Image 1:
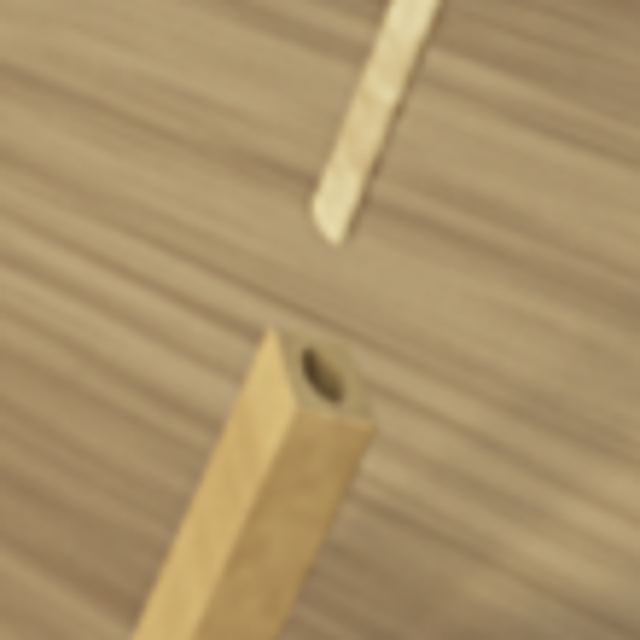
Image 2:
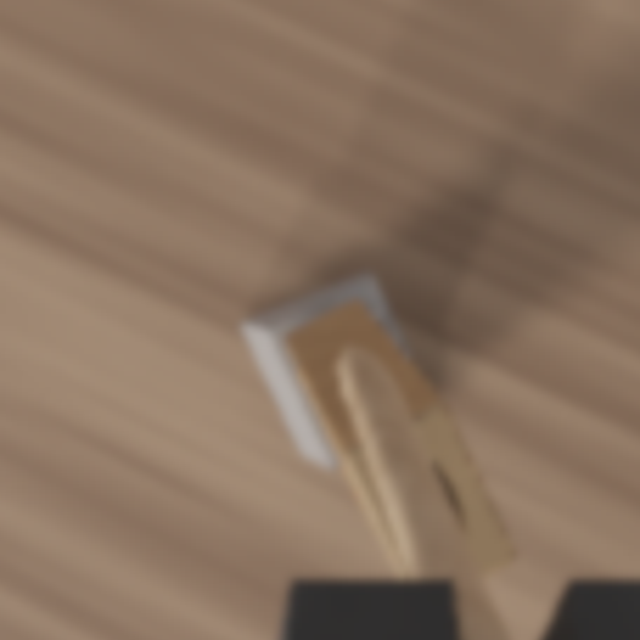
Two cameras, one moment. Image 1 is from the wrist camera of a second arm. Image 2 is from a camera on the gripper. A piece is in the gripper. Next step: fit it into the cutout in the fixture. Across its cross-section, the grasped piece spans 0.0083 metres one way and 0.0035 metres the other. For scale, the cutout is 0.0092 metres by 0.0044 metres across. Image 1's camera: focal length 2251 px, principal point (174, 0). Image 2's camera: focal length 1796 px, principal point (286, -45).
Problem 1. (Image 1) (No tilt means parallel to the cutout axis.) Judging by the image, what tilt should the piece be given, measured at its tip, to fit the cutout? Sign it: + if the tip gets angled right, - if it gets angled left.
-2°
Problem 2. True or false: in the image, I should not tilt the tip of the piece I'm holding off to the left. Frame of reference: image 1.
False
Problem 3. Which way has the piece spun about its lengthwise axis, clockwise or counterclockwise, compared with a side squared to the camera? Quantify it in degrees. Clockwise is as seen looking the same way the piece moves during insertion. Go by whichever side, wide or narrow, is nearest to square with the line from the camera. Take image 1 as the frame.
Unclear from this view: somewhere between 3° clockwise and 30° counterclockwise. I'd look again from closer, or from another side.
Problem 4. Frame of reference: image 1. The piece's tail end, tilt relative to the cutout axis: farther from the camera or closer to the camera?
closer
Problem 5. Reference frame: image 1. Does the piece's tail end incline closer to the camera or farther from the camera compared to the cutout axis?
closer
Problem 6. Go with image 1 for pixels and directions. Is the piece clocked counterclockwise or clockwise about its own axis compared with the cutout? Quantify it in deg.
counterclockwise, 2°
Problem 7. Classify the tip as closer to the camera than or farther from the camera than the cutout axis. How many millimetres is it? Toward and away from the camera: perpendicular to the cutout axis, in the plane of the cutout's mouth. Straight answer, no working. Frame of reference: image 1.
farther, 11 mm
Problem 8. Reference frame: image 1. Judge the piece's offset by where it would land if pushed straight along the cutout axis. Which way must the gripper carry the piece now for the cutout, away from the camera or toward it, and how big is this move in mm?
Toward the camera, 11 mm.
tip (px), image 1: (330, 223)
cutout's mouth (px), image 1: (323, 374)
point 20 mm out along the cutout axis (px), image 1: (404, 197)
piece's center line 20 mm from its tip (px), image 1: (399, 52)
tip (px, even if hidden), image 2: (373, 395)
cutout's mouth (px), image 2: (431, 507)
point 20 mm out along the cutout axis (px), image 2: (489, 599)
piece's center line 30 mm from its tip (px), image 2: (446, 576)
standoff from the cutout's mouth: 9 mm
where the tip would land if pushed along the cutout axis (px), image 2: (354, 366)
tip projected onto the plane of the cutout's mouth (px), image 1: (295, 302)
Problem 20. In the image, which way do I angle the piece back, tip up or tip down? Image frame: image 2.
Tip down
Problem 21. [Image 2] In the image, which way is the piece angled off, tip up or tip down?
Tip up
